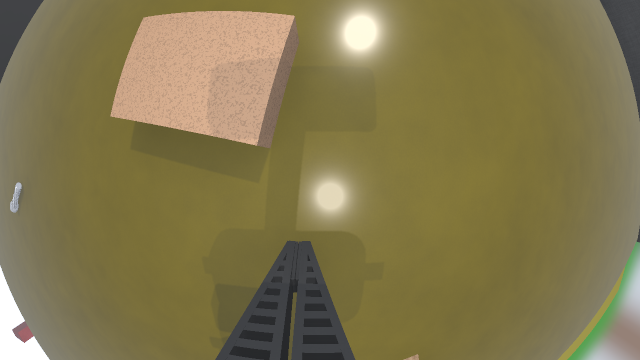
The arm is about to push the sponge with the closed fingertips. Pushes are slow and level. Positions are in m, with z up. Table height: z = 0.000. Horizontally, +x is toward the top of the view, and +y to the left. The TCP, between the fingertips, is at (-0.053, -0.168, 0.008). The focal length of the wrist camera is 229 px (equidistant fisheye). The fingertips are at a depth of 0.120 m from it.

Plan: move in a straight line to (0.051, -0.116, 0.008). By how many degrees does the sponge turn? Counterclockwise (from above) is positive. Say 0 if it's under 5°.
19

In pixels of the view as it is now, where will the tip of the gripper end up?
(209, 63)

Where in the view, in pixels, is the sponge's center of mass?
(196, 73)
